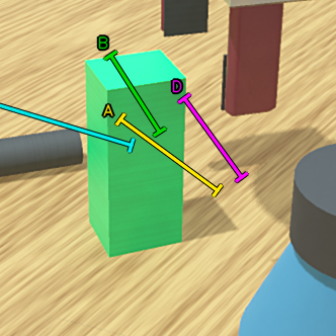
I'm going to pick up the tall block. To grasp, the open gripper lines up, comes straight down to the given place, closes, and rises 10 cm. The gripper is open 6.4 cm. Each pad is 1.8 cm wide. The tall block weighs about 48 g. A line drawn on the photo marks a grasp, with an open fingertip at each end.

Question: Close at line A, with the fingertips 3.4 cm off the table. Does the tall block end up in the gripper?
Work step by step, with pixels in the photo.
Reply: Open fingertips: (120, 119) and (217, 190)
Way in: clear.
The fingers overlap it by 3.6 cm from their tips.
Width at the pads: 2.8 cm
Once gripped, the pads press on it about 5° from head-on.
Weight: about 48 g
Center of mass: (134, 153), 1.1 cm horizontally from the middle of where it's gripped
The pads can hold that.
Answer: Yes.
